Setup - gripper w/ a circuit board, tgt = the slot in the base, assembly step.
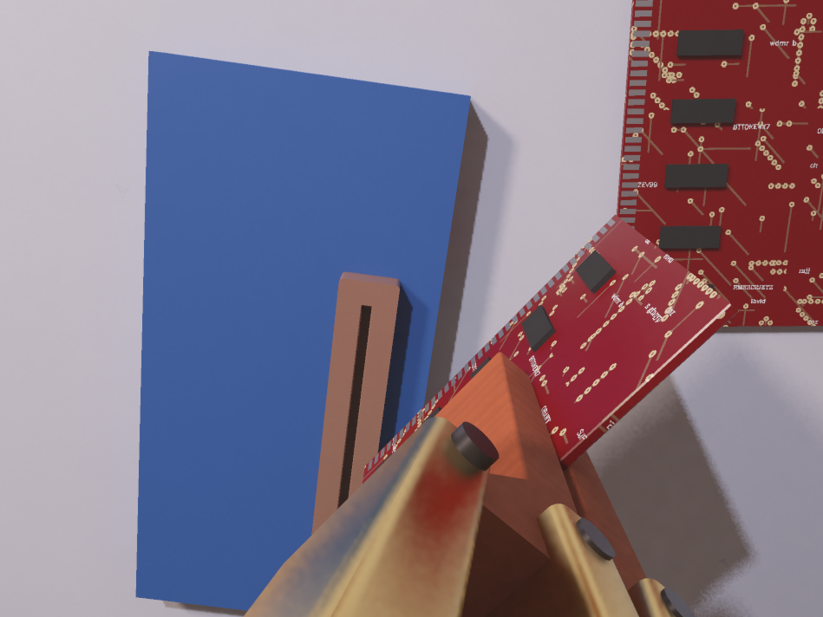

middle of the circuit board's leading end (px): [485, 350]
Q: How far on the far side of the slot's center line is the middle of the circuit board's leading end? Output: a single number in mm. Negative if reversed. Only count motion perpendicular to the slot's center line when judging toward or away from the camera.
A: -32.7
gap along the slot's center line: 14.9 mm
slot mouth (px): [348, 455]
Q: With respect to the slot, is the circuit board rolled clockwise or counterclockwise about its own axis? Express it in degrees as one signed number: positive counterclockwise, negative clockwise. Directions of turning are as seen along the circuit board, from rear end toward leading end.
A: -34
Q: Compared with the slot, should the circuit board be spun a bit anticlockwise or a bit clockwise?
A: anticlockwise
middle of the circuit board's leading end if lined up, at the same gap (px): [342, 487]
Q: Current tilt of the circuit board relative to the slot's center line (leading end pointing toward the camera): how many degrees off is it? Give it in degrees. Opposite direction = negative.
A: 1
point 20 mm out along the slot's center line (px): [340, 499]
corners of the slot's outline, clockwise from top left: [361, 310], [371, 311], [337, 583], [329, 582]
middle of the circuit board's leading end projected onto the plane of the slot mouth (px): [479, 327]
